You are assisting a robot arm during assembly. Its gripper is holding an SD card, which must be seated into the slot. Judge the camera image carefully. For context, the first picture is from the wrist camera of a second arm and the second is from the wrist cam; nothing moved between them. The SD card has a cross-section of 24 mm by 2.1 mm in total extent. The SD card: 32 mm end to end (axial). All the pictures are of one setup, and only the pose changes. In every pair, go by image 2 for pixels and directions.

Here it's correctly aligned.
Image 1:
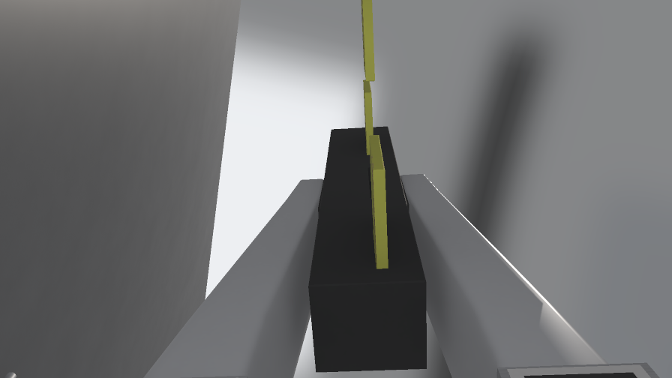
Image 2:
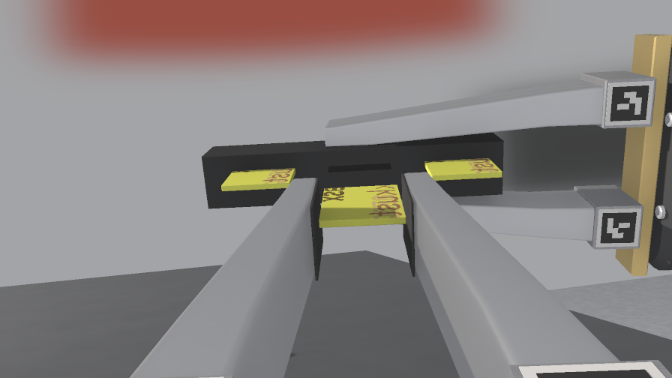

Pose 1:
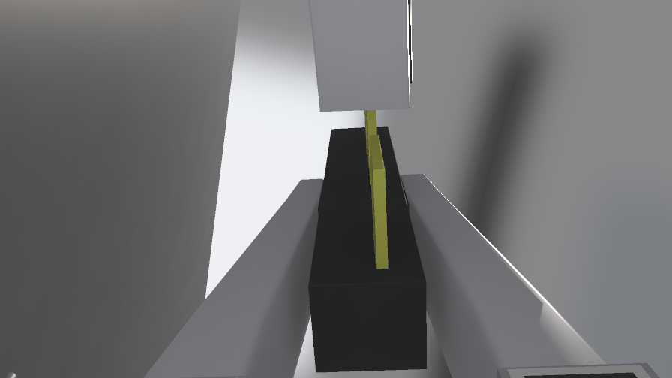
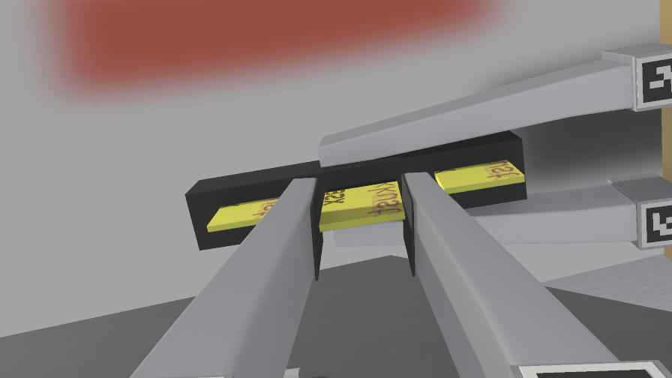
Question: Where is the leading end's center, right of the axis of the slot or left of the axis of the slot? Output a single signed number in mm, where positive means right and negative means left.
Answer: -0.1
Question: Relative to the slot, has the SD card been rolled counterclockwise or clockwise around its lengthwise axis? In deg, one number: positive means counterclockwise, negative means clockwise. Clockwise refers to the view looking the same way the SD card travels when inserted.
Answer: 0
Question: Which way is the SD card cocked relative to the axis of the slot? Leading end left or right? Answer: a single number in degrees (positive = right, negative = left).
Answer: 1
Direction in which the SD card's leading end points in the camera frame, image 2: [0.04, -0.28, 0.96]

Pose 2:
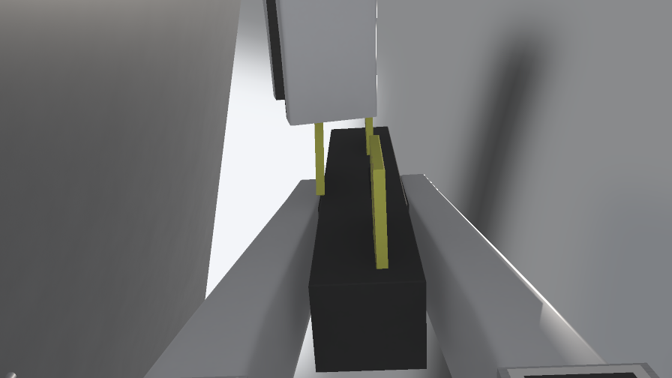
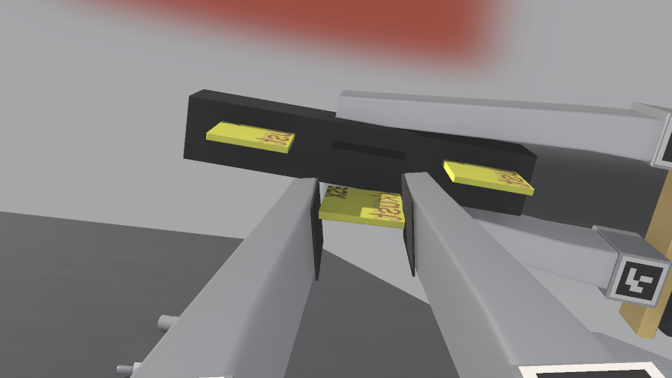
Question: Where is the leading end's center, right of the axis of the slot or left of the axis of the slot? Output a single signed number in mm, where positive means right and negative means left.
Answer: -1.6
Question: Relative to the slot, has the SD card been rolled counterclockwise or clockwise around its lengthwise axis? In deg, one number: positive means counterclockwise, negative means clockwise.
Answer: 4
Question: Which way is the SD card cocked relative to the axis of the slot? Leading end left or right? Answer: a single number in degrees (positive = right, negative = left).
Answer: 2
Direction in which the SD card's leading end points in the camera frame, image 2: [0.07, -0.23, 0.97]

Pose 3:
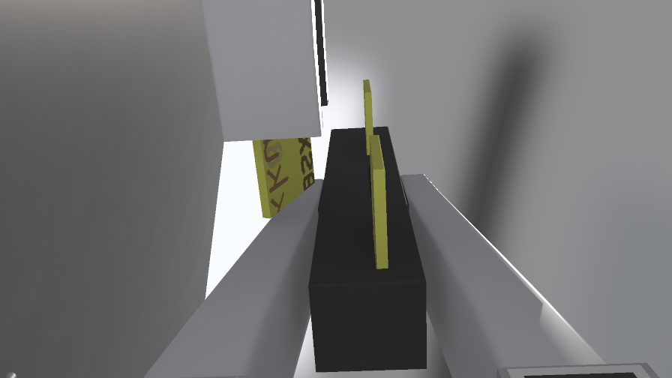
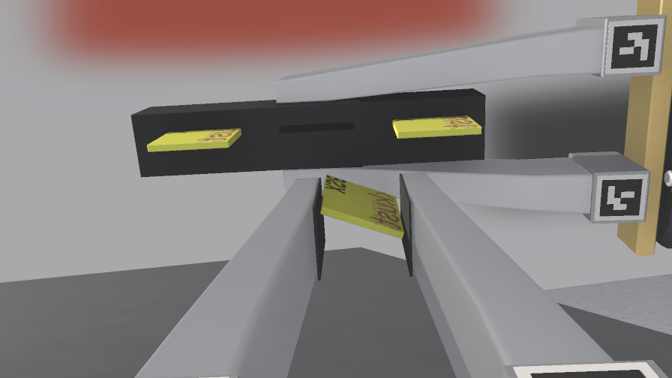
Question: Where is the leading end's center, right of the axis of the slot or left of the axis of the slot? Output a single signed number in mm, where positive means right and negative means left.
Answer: 14.4
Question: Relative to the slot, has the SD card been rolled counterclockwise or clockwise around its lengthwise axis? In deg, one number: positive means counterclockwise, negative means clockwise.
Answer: -21
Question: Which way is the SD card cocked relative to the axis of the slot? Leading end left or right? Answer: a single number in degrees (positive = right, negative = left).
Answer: 0
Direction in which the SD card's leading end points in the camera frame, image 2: [0.02, -0.30, 0.95]

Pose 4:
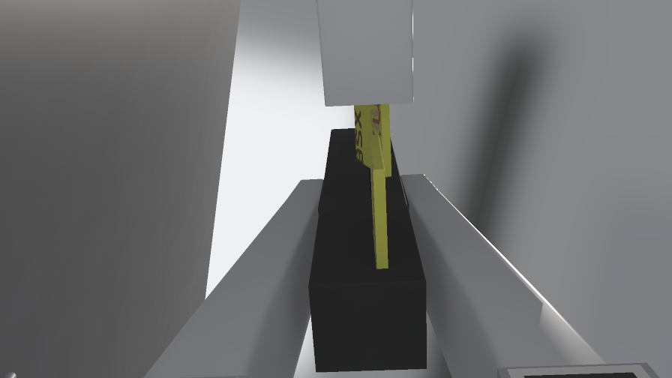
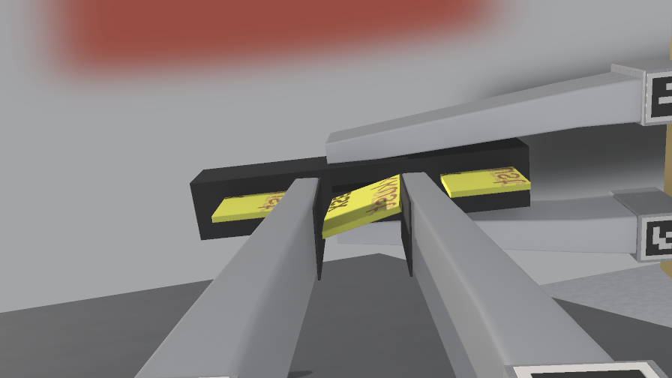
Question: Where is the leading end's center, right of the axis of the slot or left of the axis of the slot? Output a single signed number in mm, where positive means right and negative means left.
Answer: 0.0
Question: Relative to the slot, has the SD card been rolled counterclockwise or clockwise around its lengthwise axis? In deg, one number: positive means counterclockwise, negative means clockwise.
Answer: 16
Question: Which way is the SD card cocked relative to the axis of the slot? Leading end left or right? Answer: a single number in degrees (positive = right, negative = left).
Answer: 5
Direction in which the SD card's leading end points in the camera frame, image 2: [0.12, -0.29, 0.95]
